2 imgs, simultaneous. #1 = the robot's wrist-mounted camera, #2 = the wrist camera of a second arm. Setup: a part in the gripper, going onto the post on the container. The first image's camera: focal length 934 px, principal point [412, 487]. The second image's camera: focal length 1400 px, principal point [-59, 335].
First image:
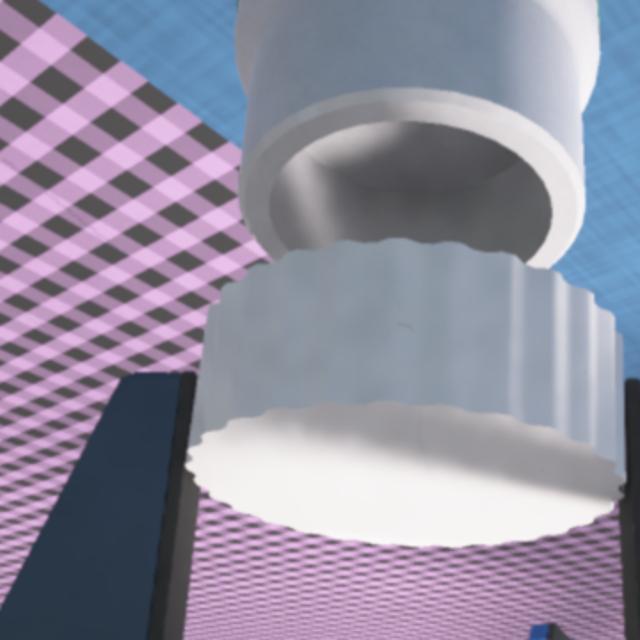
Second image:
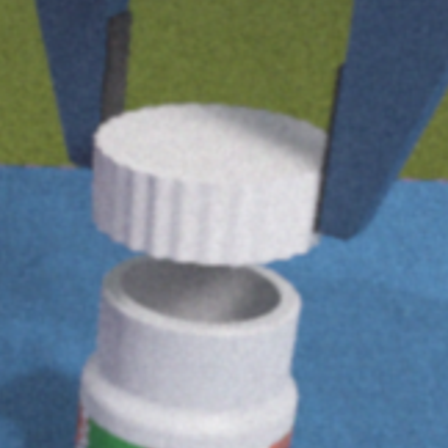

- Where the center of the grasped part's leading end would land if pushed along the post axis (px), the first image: [417, 231]
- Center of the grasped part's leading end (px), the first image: [413, 355]
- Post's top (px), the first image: [410, 221]
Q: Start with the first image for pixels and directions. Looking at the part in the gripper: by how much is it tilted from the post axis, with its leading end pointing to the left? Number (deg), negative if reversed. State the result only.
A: -1
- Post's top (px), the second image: [200, 288]
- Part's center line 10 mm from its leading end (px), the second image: [213, 155]
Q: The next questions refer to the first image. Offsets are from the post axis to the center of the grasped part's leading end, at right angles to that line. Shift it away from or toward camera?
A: Toward
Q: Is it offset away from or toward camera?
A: Away
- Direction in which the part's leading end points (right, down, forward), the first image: [0.06, -0.95, 0.32]
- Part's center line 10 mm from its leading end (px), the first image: [406, 464]
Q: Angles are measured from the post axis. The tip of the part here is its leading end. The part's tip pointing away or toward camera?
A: toward
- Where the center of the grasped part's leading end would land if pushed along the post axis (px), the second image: [199, 292]
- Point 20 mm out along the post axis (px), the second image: [215, 168]
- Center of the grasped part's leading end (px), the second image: [208, 217]
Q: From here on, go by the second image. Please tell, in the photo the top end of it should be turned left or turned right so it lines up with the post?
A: right
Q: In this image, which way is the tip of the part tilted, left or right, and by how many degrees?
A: Right, 2 degrees
